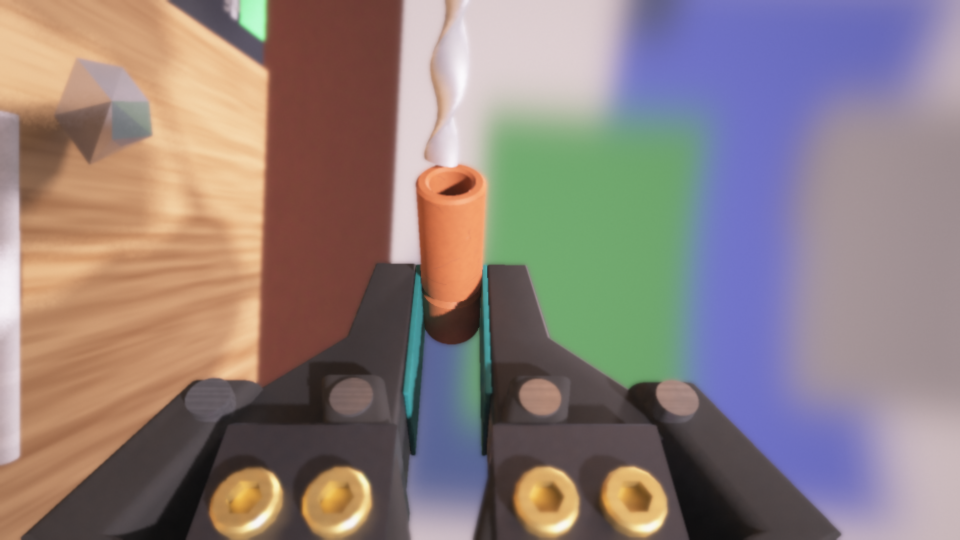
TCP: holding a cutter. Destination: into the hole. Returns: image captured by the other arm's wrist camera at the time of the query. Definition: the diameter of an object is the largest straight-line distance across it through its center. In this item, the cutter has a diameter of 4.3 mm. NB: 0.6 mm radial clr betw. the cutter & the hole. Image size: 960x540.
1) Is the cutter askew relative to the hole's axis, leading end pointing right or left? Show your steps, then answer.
Leading end at (440, 161)
10 mm back along its center line: (447, 82)
If it were straight, that would be at (438, 83)
The difference has a component of 9.2 px right
At about 9.08 px/mm, that's 9.2 / 9.08 = 1.0 mm
Its rear end leans asin(1.0 / 10) = 6° that way, so its leading end points left
Answer: left
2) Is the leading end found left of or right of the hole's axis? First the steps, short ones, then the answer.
Leading end at (440, 161), hole at (450, 180)
Gap along the axis ≈ 1.8 mm
Pushed straight in, it lands at (440, 173)
Its miss has a component of 9.8 px left
Scale that way ≈ 8.02 px/mm
Offset = 9.8 / 8.02 = 1.2 mm
Answer: left
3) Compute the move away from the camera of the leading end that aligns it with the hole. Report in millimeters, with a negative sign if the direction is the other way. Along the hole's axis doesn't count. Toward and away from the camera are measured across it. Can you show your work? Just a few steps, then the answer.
Leading end at (440, 161), hole at (450, 180)
Gap along the axis ≈ 1.8 mm
Pushed straight in, it lands at (440, 173)
Its miss has a component of 7.3 px farther from the camera
Scale that way ≈ 4.57 px/mm
Offset = 7.3 / 4.57 = 1.6 mm
Answer: -1.6
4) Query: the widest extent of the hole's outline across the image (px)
44 px
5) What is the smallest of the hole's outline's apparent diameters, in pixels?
25 px
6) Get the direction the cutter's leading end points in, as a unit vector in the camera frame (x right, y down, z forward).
[-0.13, 0.73, 0.67]
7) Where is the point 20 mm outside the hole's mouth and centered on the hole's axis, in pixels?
(449, 8)
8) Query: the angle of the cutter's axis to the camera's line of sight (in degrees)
59°
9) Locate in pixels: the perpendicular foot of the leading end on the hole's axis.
(450, 168)
